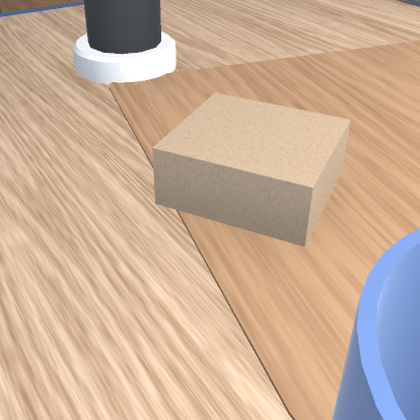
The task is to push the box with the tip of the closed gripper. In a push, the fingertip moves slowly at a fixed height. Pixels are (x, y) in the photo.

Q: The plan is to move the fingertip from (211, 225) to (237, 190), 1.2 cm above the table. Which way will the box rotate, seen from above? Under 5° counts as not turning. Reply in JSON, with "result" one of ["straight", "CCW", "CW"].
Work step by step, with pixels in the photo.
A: In the photo, it goes mostly up.
The center of mass is at (254, 160). Projected to the push's height, it's at (254, 170).
The push's line passes through the center of mass.
Pushing up, through the center of mass, slides it with almost no turn.
Answer: {"result": "straight"}
